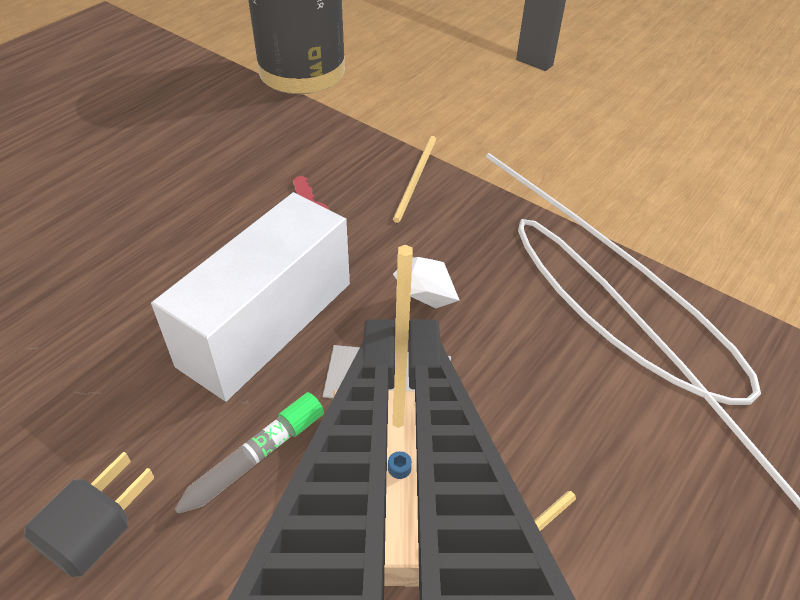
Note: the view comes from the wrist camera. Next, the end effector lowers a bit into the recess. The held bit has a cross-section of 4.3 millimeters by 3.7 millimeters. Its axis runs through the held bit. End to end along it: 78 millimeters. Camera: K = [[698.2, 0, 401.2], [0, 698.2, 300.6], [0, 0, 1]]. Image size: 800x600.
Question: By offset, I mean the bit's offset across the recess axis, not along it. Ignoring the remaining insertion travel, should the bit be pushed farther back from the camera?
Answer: Yes.
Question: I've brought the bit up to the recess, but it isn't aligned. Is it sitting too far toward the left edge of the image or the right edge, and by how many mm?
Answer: The left edge, 1 mm
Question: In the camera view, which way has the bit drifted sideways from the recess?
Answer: To the left
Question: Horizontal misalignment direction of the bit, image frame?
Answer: left
